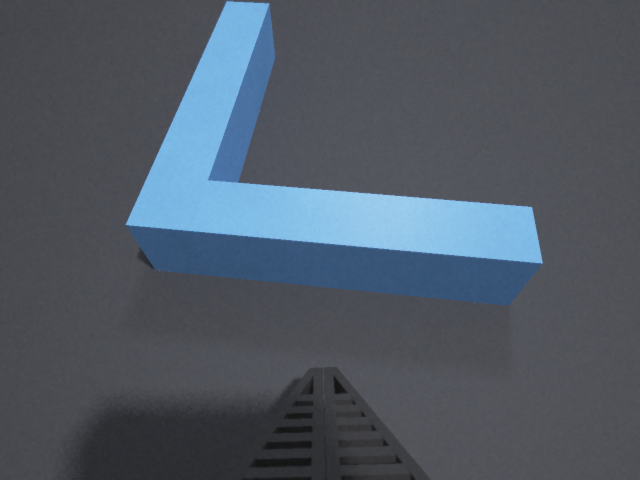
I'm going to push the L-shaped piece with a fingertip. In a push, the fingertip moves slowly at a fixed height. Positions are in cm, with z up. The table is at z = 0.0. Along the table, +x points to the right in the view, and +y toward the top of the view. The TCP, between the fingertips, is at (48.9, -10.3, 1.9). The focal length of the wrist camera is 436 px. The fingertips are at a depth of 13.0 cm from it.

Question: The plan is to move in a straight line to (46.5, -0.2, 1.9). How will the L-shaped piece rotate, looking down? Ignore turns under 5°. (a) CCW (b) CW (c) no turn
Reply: c
